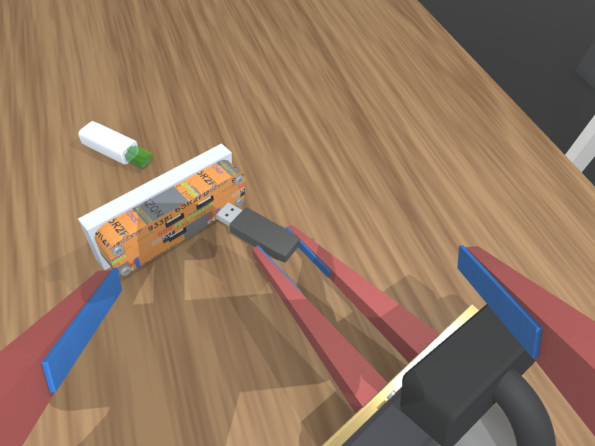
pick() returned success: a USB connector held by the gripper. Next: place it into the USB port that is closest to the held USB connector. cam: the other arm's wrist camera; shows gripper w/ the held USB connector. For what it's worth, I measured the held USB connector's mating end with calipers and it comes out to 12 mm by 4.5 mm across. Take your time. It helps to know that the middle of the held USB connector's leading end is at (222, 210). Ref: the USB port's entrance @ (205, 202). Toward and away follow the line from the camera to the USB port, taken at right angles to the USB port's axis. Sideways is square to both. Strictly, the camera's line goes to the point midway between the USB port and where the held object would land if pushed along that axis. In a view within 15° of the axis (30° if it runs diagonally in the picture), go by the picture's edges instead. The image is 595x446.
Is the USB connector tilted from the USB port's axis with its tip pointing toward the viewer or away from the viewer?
toward
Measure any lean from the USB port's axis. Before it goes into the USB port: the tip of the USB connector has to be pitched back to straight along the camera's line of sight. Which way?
Away from the lens
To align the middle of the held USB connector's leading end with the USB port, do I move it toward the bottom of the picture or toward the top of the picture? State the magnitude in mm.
3.9 mm down
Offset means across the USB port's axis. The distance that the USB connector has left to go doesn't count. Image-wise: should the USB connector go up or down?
Down
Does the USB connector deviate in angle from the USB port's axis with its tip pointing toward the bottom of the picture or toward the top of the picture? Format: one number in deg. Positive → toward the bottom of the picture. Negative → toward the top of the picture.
13
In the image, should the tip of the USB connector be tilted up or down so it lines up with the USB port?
up
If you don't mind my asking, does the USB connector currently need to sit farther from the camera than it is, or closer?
closer
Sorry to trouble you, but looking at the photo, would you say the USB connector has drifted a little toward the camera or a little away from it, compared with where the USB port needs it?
away
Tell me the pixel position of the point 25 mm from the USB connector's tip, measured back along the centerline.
(255, 229)
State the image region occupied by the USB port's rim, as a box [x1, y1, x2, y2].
[196, 194, 213, 210]
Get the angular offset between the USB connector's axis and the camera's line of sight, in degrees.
65
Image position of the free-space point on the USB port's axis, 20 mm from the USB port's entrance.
(225, 222)
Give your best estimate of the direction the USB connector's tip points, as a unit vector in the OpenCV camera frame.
[-0.84, -0.47, 0.27]
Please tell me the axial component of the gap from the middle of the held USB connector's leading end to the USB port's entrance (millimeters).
11.4
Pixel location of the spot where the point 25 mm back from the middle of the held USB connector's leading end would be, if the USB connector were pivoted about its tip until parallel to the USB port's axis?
(248, 236)
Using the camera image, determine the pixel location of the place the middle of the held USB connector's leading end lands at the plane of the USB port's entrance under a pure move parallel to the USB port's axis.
(210, 199)
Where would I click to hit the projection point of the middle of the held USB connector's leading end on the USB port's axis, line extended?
(216, 213)
